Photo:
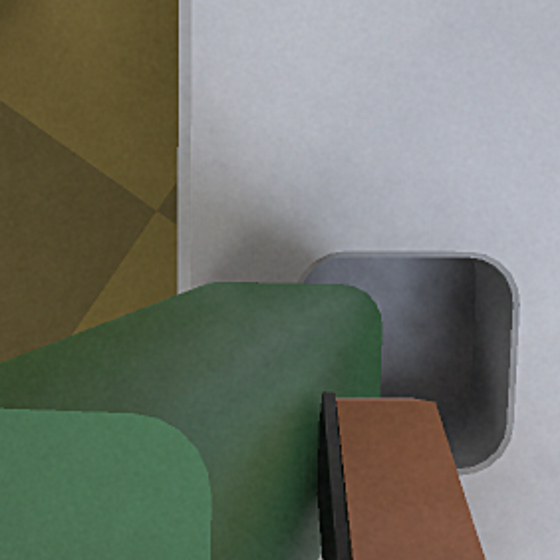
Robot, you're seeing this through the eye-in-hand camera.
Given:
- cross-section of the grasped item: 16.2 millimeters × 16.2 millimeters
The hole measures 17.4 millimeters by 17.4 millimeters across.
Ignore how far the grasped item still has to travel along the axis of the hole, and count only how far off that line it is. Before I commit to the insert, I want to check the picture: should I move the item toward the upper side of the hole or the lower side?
Move it toward the upper side in the picture.
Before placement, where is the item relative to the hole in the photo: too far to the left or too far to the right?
It's too far to the left.
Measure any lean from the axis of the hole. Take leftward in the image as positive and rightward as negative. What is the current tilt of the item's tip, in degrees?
-10°
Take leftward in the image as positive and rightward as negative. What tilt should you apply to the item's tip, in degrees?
10°
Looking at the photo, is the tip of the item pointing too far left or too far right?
It's pointing too far right.
